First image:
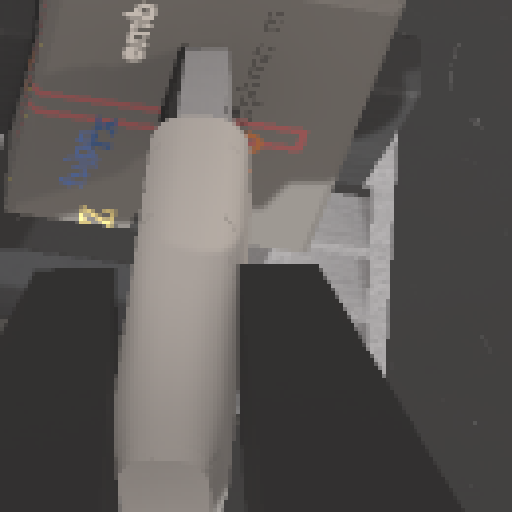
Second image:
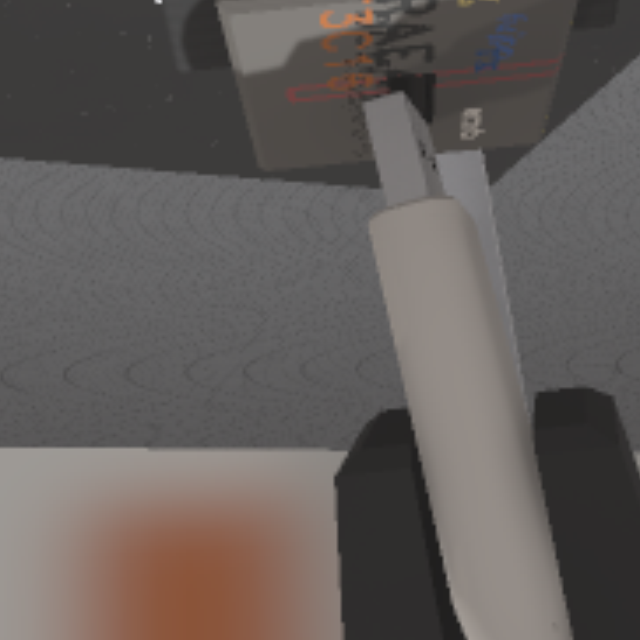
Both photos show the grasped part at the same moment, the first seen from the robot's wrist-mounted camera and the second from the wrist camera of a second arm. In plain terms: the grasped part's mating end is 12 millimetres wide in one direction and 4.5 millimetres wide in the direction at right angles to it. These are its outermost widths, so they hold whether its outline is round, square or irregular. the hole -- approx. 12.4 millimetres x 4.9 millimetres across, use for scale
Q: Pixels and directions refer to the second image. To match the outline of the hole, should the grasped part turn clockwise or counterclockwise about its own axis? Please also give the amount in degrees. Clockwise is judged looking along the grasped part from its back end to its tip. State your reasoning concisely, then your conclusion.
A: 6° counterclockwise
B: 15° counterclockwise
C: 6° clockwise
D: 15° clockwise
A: Across its tip, its midline runs from (376, 119) to (415, 107)
Matched to the hole, that would run from (375, 117) to (416, 109)
So it's rolled about 15° counterclockwise
Final answer: D
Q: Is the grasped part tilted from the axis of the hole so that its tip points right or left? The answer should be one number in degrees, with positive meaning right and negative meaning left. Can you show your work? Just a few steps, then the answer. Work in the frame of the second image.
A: Tip at (395, 113)
30 mm back along its center line: (466, 397)
If it were straight, that would be at (437, 397)
The difference has a component of 29.1 px right
At about 10.61 px/mm, that's 29.1 / 10.61 = 2.7 mm
Its back end leans asin(2.7 / 30) = 5° that way, so its tip points left
Final answer: -5
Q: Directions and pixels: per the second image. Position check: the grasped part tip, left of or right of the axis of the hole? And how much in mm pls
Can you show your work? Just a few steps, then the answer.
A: Tip at (395, 113), hole at (411, 102)
Gap along the axis ≈ 0.8 mm
Pushed straight in, it lands at (394, 107)
Its miss has a component of 17.3 px left
Scale that way ≈ 9.28 px/mm
Offset = 17.3 / 9.28 = 1.9 mm
Final answer: left, 1.9 mm
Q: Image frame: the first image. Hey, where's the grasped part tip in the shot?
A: (210, 94)
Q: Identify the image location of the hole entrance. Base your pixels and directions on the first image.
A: (191, 92)
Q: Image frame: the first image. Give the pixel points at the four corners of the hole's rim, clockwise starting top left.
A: (180, 44), (228, 52), (201, 136), (155, 130)
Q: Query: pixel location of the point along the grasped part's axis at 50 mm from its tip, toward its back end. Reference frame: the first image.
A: (168, 480)
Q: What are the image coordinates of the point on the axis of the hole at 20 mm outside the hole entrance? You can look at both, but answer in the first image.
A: (191, 240)
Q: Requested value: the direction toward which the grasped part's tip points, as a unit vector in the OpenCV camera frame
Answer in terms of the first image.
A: [0.07, -0.66, 0.75]
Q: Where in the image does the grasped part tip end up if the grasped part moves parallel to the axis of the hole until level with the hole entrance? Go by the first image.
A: (210, 89)
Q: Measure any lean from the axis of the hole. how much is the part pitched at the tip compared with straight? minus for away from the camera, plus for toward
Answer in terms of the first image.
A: -5°
